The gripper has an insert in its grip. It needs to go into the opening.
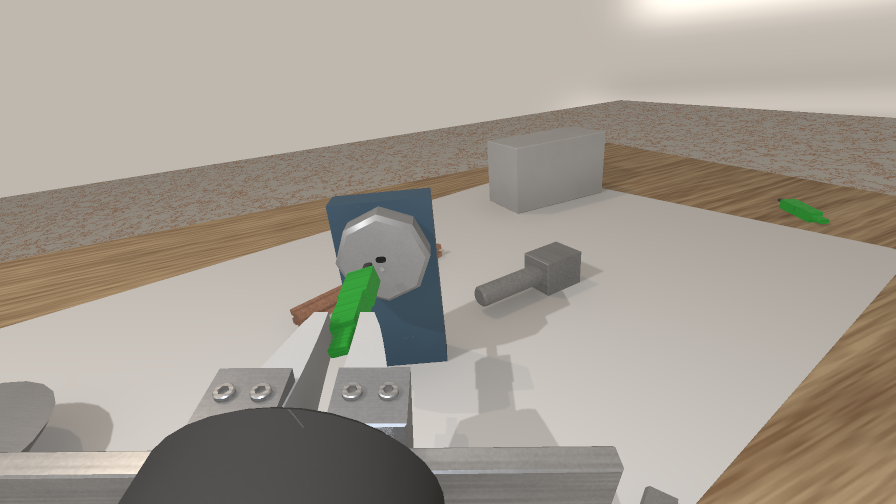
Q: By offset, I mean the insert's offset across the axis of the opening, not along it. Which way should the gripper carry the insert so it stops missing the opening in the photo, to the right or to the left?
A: It should carry it to the right.

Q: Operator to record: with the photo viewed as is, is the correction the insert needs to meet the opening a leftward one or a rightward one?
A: Rightward

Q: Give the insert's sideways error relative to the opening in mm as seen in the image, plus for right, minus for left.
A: -4.4 mm

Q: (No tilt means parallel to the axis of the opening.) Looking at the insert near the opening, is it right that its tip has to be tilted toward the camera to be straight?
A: No

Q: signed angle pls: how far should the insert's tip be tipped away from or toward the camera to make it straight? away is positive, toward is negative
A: +3°

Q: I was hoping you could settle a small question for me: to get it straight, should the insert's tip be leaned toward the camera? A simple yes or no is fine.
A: No
